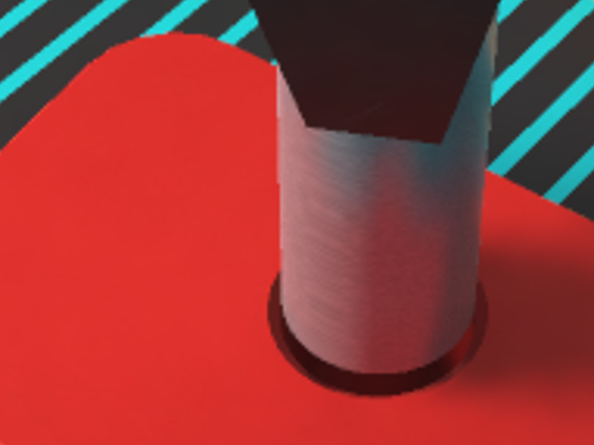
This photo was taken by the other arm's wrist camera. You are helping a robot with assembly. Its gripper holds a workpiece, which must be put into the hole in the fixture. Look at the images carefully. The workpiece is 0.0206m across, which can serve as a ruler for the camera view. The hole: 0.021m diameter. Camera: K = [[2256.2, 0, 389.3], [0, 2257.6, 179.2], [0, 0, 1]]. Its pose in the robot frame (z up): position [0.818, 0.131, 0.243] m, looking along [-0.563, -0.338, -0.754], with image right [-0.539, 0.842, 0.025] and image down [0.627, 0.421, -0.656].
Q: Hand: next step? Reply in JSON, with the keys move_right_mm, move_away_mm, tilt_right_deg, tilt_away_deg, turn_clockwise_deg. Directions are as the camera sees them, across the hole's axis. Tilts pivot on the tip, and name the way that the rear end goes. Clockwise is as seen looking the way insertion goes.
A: {"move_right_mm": 0.0, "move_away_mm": -0.1, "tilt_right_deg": 0, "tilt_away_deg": 0, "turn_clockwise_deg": 0}
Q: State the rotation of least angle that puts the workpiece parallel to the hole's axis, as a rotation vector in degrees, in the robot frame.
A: [0, 0, 0]
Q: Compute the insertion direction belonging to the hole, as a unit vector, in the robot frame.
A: [0.00, 0.00, -1.00]
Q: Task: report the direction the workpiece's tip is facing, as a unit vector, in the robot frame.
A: [0.00, 0.00, -1.00]
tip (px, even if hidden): [378, 307]
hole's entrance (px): [377, 309]
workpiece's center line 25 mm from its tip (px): [382, 151]
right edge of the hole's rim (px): [475, 312]
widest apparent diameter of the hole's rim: 195 px
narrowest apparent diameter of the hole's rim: 154 px
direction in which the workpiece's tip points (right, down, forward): [-0.02, 0.66, 0.75]
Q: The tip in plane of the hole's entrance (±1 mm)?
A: yes
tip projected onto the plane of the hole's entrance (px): [378, 308]
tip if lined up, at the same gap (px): [377, 308]
